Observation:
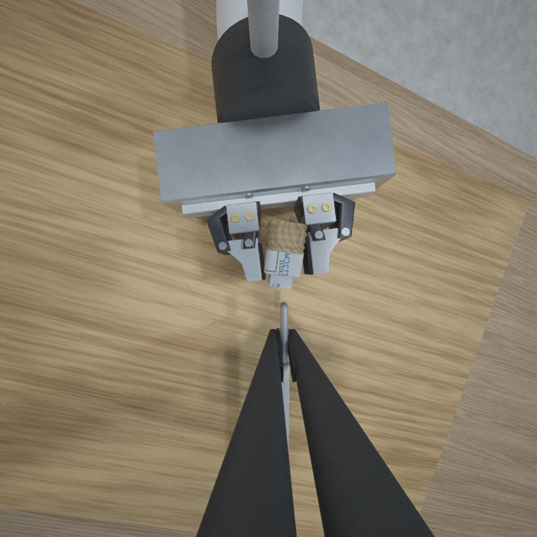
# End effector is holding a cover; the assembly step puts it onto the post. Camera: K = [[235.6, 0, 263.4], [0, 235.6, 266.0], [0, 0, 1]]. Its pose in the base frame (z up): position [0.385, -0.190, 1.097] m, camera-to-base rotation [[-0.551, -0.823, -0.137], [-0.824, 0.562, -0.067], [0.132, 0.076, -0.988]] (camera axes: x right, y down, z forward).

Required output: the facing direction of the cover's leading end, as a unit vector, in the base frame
[-0.76, 0.65, -0.06]

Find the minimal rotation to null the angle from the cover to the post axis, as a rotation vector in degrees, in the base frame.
[1, 2, 7]

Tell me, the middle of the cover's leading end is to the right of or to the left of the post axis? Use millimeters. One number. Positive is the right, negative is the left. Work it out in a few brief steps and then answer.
Leading end at (279, 284), post at (284, 303)
Gap along the axis ≈ 9.3 mm
Pushed straight on, it lands at (279, 299)
Its miss has a component of 5.2 px to the left
Scale that way ≈ 1.63 px/mm
Offset = 5.2 / 1.63 = 3.2 mm
=> -3.2

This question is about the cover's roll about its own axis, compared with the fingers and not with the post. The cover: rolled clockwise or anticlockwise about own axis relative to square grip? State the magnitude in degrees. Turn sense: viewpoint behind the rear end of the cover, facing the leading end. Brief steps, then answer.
Across its leading end, its midline runs from (268, 283) to (289, 286)
Square in the fingers, that would run from (268, 283) to (289, 286)
So it's rolled about 0°
=> 0 degrees

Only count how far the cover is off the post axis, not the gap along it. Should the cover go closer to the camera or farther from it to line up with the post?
Closer

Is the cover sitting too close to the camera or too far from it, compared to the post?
Too far
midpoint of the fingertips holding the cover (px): (286, 276)
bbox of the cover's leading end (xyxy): [268, 280, 291, 289]
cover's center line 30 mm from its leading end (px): (285, 237)
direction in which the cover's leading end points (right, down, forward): [-0.13, 0.98, 0.12]
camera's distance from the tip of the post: 14.2 cm
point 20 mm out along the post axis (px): (284, 269)
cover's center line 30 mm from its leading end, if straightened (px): (279, 237)
